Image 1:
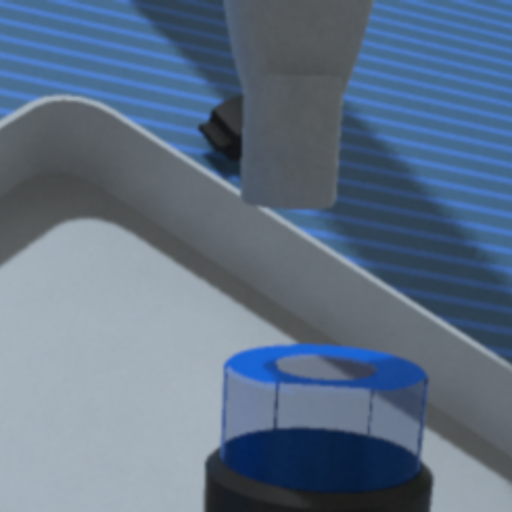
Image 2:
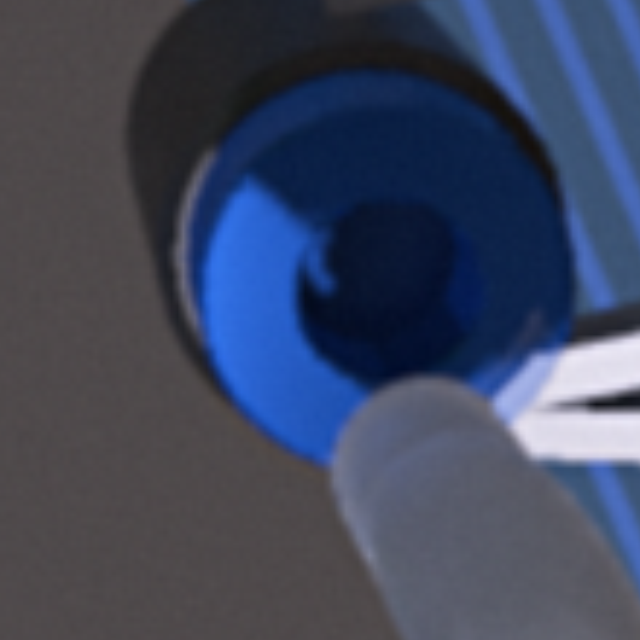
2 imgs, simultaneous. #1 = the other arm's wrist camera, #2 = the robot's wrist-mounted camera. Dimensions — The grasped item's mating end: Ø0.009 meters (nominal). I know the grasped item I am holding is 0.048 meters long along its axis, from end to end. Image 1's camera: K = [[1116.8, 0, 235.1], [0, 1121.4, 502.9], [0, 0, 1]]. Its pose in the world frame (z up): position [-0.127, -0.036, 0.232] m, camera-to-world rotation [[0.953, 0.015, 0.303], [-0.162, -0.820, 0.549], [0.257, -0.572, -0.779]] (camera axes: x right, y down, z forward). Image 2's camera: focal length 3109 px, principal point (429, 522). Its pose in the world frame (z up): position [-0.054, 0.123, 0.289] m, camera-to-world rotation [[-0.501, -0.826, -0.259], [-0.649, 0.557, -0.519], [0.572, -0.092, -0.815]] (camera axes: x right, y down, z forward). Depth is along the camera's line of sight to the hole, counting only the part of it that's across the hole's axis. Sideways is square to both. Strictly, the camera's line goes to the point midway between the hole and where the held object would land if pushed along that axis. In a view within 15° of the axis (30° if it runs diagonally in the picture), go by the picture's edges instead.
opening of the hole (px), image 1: (326, 366)
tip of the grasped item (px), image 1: (287, 202)
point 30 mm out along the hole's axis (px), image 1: (350, 33)
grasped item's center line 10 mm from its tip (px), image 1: (293, 89)
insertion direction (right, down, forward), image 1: [-0.04, 0.93, 0.35]
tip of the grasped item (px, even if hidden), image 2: (422, 465)
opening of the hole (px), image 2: (389, 293)
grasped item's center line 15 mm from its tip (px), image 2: (485, 564)
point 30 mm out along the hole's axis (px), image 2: (481, 457)
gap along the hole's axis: 15 mm
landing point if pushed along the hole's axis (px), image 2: (381, 382)
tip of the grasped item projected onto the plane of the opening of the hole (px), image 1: (278, 360)

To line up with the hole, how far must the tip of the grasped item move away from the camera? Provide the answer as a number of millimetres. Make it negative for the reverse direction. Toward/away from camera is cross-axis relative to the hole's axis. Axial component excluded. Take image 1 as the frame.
-1

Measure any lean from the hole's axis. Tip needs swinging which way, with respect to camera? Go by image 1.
Toward the camera.

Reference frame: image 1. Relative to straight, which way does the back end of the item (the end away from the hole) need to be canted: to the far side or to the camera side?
Far side

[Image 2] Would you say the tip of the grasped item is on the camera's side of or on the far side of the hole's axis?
far side

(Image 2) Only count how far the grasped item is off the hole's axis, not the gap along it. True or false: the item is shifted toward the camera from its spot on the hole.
False

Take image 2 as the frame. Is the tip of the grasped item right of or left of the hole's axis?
left
